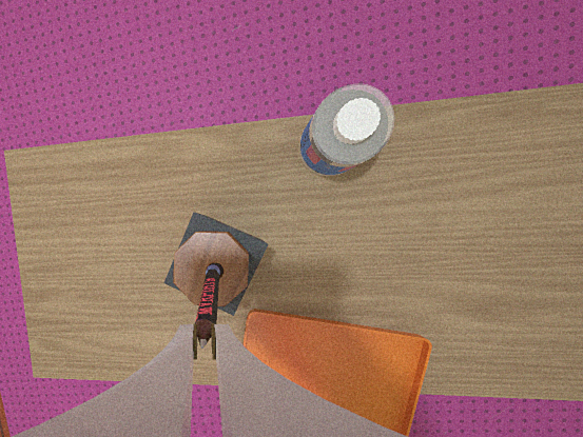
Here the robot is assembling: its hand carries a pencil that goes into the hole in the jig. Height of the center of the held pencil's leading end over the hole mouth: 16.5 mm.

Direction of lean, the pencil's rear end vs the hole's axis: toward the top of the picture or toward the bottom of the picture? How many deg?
6° down

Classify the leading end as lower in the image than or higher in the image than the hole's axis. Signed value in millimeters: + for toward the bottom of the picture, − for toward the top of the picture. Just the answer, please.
-2.7

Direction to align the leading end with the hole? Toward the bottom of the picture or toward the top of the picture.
Down

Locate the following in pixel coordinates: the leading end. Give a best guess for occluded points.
[213, 270]

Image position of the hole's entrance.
[214, 271]

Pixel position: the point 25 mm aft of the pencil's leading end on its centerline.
[211, 280]

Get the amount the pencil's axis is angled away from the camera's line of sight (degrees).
14

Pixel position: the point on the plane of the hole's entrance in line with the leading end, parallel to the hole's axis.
[214, 268]
